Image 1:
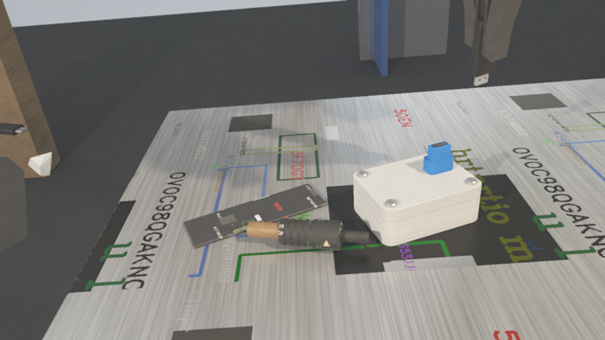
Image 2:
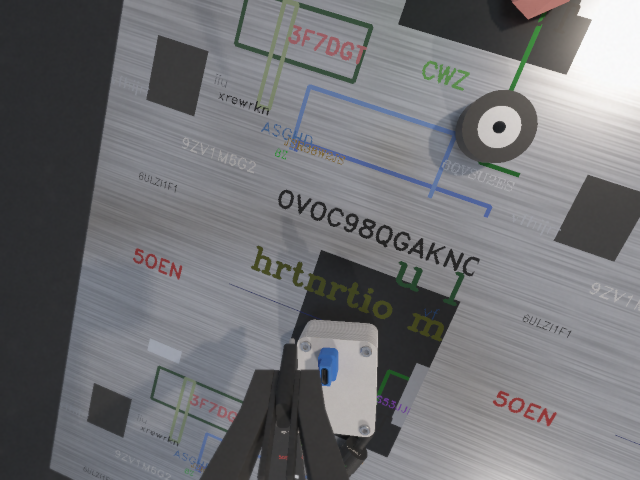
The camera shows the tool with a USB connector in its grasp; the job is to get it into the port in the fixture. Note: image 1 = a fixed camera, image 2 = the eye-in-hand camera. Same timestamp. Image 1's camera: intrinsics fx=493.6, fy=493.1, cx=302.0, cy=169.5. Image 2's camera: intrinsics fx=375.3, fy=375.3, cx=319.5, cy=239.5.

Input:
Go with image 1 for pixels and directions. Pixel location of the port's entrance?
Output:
(439, 144)
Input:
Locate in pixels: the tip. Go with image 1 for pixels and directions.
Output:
(480, 83)
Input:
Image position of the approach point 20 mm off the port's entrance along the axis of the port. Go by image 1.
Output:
(441, 111)
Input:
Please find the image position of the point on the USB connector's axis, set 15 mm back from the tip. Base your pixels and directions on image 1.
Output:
(483, 59)
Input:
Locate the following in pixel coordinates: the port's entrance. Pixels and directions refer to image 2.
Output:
(324, 376)
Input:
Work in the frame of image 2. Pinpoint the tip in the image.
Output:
(292, 346)
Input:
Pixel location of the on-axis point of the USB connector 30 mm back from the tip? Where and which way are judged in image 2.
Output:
(285, 396)
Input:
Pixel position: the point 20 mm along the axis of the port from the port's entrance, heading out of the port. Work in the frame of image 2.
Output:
(317, 400)
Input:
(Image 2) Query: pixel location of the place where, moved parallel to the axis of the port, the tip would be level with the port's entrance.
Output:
(306, 319)
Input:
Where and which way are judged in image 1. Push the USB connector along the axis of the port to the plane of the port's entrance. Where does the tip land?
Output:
(475, 127)
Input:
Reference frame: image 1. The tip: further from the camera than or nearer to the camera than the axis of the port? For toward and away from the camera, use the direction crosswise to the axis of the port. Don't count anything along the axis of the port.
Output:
further
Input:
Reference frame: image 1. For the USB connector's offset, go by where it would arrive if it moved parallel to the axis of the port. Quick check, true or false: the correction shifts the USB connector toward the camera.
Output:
True
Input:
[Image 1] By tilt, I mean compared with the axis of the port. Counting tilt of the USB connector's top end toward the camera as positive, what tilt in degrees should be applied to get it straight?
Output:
-12.2°
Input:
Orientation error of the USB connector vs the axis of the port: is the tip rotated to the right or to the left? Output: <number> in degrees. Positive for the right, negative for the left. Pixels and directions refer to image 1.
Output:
0.0
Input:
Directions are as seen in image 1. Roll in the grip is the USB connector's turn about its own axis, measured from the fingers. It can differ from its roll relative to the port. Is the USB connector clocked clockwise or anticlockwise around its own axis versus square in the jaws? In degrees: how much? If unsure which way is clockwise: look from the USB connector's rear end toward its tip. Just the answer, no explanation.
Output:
0.0°
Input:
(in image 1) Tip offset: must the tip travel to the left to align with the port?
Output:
yes
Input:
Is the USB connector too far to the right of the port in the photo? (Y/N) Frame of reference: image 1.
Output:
Y
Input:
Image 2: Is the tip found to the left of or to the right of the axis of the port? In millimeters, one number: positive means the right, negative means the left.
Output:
-19.5
